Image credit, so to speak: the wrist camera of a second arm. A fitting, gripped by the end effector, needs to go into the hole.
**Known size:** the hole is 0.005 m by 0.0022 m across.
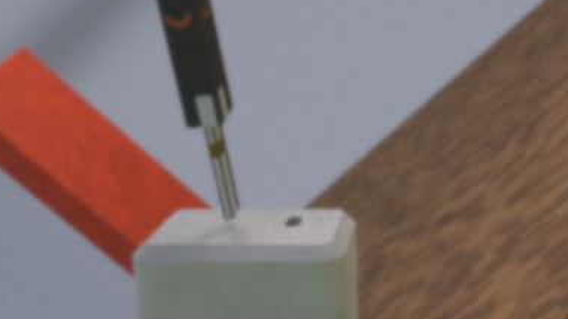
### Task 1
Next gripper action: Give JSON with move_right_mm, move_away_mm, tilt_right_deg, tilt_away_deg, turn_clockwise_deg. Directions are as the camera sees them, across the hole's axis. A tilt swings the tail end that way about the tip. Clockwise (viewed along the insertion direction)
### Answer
{"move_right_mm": 8.6, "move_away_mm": 0.0, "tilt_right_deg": 8, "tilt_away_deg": 11, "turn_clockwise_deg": -1}
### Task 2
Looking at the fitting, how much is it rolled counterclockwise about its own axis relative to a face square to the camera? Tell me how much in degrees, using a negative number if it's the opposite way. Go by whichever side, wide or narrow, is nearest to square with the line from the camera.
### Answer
-18
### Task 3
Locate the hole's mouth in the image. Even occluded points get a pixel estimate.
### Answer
(293,221)
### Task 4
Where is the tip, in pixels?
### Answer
(232,213)
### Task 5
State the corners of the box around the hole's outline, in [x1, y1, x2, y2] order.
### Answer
[284, 216, 302, 226]
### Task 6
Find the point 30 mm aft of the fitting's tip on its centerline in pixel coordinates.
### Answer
(186,9)
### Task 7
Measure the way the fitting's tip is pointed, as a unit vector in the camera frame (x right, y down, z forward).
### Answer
[0.10, 0.90, 0.43]
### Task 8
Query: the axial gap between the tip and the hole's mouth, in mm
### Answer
2 mm
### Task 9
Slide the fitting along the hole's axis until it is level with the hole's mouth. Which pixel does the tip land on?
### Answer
(232,225)
